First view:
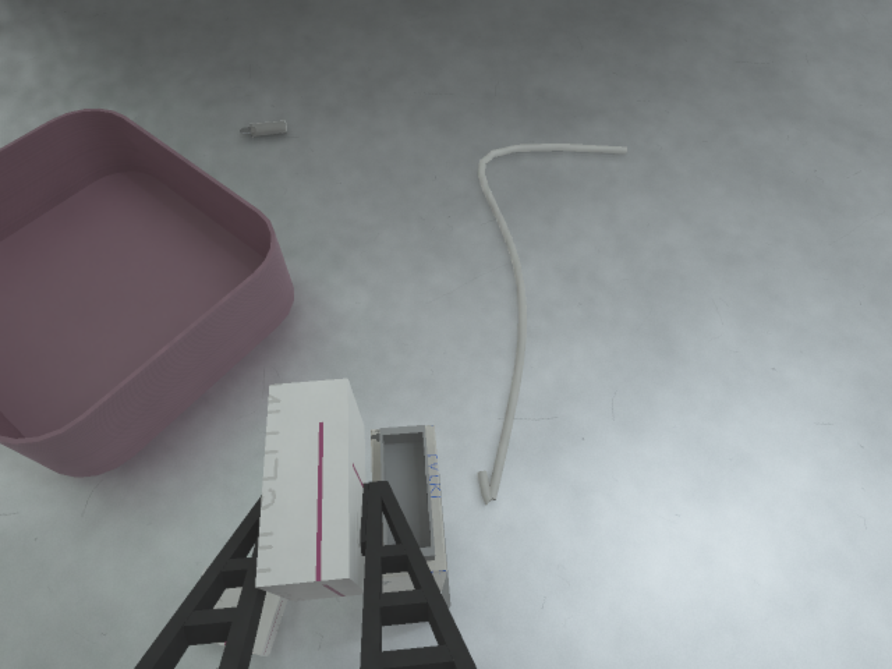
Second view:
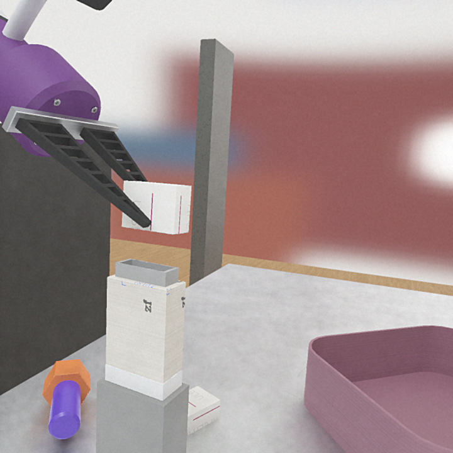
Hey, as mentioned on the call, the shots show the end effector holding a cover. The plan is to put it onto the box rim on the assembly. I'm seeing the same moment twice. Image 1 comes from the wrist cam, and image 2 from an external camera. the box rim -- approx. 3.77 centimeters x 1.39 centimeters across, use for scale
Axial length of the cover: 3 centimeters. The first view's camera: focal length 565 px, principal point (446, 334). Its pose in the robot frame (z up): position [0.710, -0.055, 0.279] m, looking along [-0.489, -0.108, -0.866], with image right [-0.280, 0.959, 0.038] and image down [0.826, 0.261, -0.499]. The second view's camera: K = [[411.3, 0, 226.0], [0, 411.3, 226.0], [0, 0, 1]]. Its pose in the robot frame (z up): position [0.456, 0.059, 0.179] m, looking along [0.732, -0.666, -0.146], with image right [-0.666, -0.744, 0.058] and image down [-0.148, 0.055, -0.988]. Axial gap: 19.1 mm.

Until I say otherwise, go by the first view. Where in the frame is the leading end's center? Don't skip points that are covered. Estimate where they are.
(331, 507)
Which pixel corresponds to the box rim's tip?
(405, 488)
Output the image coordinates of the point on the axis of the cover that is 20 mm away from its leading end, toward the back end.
(315, 486)
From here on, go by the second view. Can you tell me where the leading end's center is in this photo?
(154, 229)
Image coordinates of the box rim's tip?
(146, 265)
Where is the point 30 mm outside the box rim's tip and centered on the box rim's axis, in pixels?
(148, 216)
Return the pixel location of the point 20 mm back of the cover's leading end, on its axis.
(156, 199)
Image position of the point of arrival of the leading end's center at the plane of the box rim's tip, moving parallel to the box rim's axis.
(154, 257)
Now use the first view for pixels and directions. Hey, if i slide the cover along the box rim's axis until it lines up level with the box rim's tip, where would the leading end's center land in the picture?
(341, 523)
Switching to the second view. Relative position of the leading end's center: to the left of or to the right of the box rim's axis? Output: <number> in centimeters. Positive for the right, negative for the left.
0.4
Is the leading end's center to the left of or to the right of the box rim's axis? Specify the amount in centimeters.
0.4 cm right
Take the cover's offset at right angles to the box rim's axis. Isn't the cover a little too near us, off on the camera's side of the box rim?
No
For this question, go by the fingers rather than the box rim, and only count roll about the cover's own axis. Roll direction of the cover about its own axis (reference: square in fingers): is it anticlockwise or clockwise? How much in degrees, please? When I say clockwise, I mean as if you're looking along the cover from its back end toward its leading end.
0 degrees
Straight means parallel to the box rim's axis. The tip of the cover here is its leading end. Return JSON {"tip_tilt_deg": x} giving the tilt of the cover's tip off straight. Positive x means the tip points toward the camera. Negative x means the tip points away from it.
{"tip_tilt_deg": 2}
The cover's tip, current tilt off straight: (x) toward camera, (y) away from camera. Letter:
x
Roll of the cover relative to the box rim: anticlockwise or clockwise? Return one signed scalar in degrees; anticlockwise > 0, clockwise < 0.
0
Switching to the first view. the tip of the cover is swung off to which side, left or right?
right
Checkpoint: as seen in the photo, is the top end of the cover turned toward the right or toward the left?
left
